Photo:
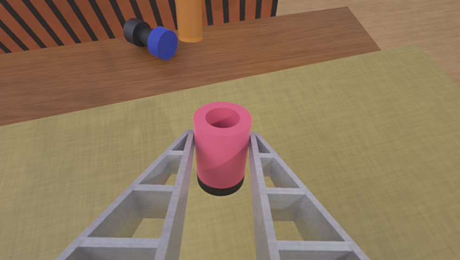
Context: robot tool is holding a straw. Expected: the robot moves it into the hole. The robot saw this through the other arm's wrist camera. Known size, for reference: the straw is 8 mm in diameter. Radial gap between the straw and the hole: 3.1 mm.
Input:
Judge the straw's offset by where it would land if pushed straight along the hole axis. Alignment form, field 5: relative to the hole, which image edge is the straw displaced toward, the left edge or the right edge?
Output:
Left edge
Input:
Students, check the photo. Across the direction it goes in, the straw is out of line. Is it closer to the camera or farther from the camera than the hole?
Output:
Farther
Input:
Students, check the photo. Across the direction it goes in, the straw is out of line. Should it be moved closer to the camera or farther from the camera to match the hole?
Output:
Closer
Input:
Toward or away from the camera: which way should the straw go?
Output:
Toward the camera
